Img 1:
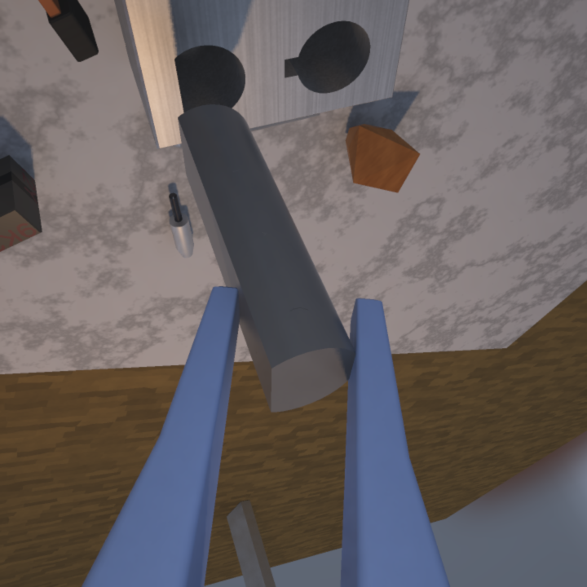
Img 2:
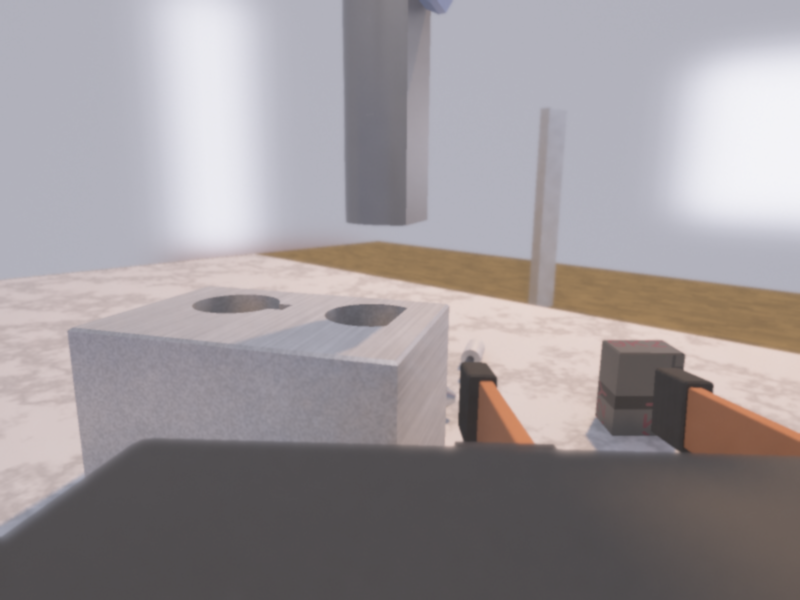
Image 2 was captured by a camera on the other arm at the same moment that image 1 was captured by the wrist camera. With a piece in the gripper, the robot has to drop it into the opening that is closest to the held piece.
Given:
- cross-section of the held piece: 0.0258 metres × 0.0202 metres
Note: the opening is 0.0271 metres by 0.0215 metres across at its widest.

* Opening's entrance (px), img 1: (204,85)
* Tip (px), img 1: (207,142)
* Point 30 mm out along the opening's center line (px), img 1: (230,146)
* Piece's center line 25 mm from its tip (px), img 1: (231,202)
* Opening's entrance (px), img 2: (371,314)
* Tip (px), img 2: (391,221)
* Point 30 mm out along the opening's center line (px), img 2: (371,210)
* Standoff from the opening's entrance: 27.1 mm
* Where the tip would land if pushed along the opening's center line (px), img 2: (391,316)
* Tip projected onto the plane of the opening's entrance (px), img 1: (185,87)
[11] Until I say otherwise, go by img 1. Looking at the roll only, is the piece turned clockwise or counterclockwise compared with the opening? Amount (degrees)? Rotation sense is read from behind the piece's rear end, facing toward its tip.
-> 2 degrees clockwise
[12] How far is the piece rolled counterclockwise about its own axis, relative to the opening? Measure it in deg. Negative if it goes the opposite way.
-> -2
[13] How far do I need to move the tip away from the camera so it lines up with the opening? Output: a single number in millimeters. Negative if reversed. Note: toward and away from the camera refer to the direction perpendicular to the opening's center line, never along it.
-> +1.8
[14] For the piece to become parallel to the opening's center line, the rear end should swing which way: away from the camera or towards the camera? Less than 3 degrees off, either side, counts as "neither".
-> neither
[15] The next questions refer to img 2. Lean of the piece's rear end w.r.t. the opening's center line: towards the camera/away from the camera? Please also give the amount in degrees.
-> 0 degrees
